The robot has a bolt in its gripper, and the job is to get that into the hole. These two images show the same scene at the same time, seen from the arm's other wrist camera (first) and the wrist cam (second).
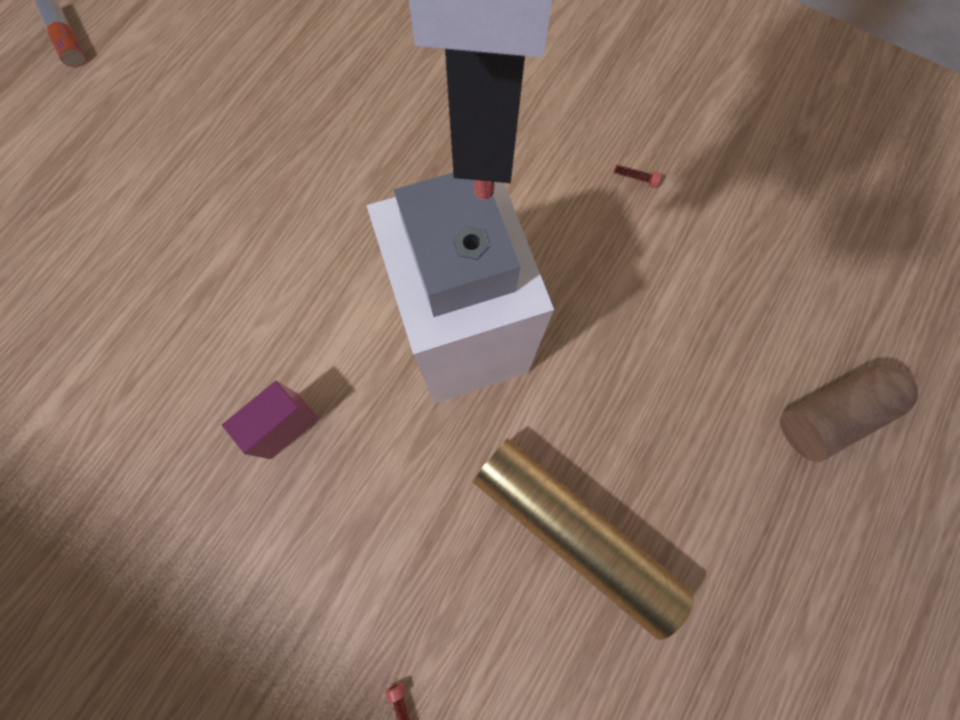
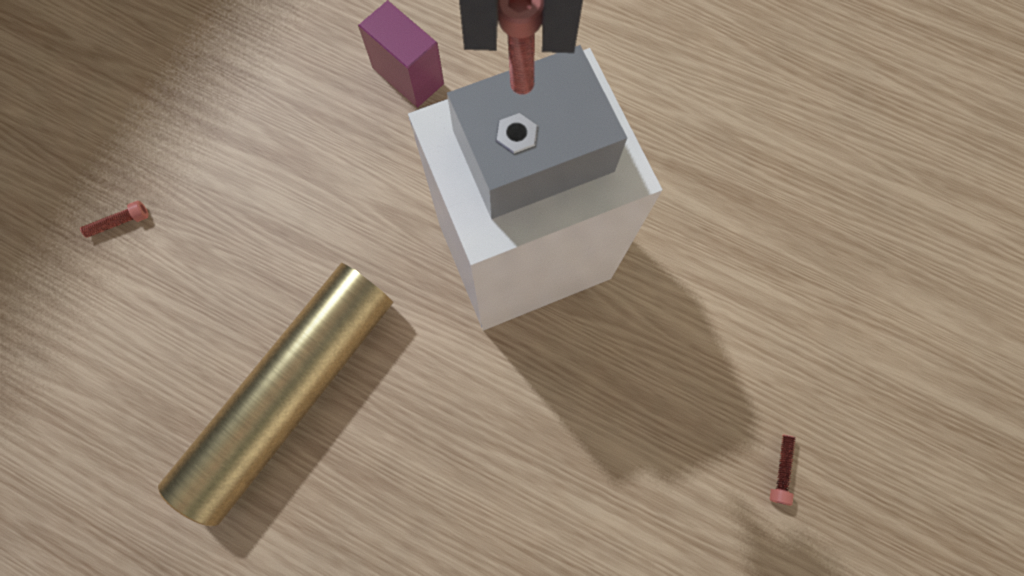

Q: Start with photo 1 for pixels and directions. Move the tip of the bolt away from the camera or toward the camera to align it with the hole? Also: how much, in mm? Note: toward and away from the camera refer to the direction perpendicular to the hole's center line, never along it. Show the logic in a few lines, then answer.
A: Photo 1: tip at (484, 191), hole at (471, 241)
Photo 2: tip at (522, 84), hole at (516, 132)
Let g be the gap along the axis, d the offset away from photo 1's camera, and s the offset to the right in photo 1
s ≈ 4.0 mm
In photo 1 it looks 14.7 mm out along the axis: 0.46 g + 0.89 d - 0.02 s = 14.7
In photo 2 it looks 1.0 mm across the axis (right is positive): 1.0 d + 0.1 s = 1.0
Solving: g = 31.0 mm, d = 0.6 mm
Final answer: toward, 0.6 mm

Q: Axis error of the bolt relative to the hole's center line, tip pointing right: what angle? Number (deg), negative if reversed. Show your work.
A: Tip at (484, 191)
10 mm back along its center line: (484, 171)
If it were straight, that would be at (484, 170)
The difference has a component of 0.0 px right
At about 3.61 px/mm, that's 0.0 / 3.61 = 0.0 mm
Its top leans asin(0.0 / 10) = 0° that way
Final answer: 0
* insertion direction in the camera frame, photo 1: [-0.01, 0.26, 0.97]
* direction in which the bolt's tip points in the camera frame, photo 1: [-0.01, 0.22, 0.98]
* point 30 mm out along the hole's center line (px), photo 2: (518, 71)
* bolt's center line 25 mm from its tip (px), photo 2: (520, 16)
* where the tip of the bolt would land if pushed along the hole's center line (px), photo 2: (519, 144)
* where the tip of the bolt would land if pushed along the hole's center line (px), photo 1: (482, 240)

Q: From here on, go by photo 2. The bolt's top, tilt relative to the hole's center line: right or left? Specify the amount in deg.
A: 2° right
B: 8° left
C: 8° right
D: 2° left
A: D

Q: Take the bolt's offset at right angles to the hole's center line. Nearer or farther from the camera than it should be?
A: nearer

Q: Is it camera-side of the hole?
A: Yes.
